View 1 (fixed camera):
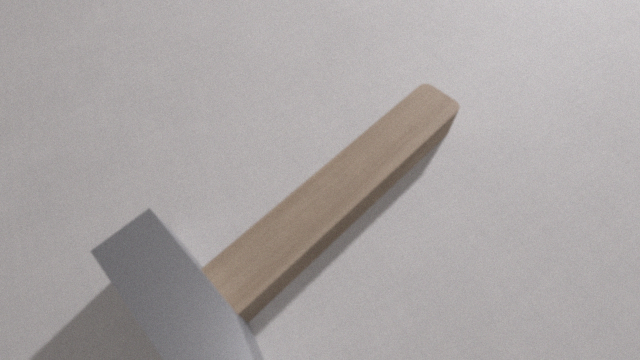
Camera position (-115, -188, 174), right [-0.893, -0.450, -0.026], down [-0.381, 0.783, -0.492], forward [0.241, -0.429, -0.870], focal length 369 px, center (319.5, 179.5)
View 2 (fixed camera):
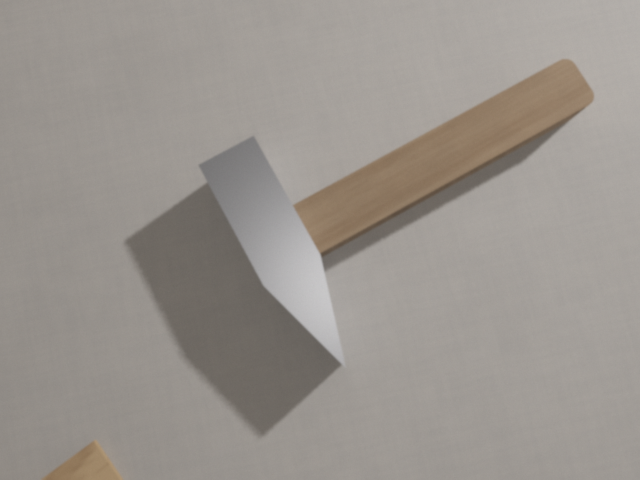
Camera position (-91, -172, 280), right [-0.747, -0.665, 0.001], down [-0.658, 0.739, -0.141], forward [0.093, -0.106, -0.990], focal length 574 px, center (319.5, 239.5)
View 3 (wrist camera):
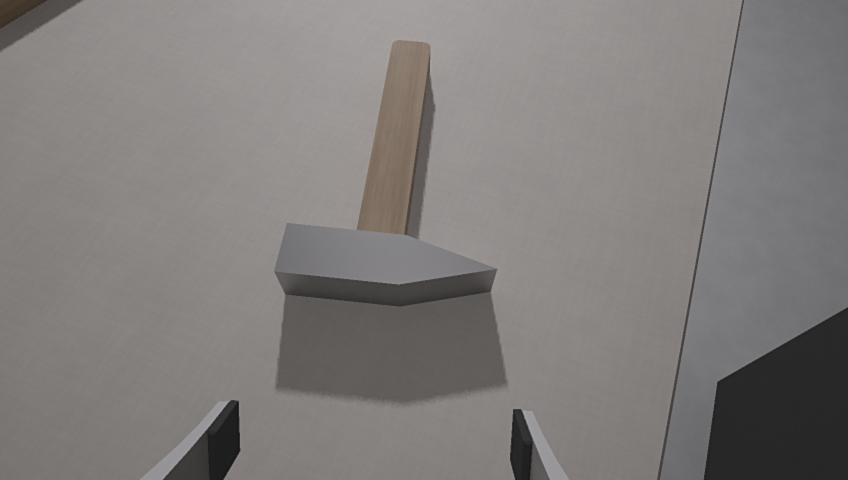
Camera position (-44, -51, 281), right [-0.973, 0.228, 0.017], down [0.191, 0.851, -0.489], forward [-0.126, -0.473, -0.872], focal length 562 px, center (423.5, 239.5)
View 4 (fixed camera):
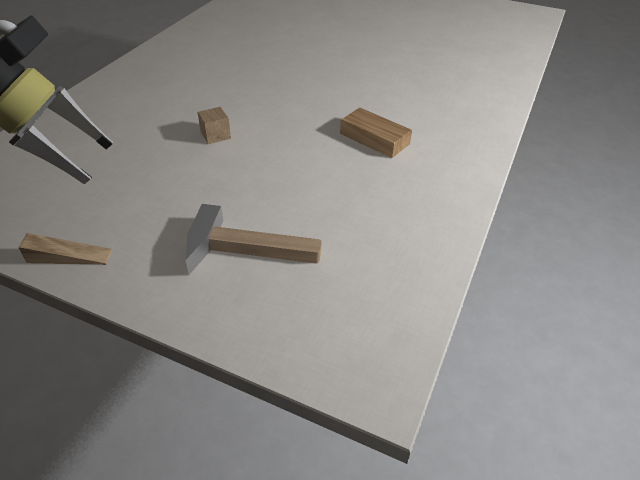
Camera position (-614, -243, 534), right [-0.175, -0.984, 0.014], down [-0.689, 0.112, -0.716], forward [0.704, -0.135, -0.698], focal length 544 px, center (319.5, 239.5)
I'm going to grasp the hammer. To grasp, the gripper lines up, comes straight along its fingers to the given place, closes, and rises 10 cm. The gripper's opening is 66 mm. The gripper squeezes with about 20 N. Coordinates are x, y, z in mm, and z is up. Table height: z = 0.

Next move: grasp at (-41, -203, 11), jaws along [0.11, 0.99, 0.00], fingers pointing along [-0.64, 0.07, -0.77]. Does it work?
Yes.
